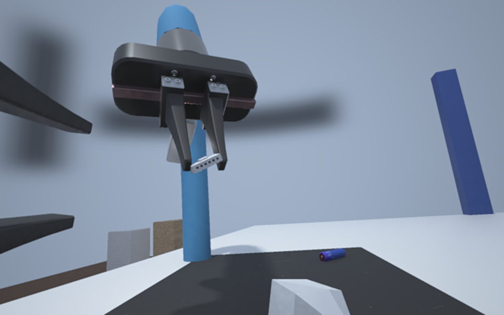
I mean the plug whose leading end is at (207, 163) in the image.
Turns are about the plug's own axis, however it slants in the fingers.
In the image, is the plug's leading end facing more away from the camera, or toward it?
toward
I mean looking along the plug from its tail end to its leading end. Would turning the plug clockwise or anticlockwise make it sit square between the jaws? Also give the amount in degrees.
24.6° anticlockwise
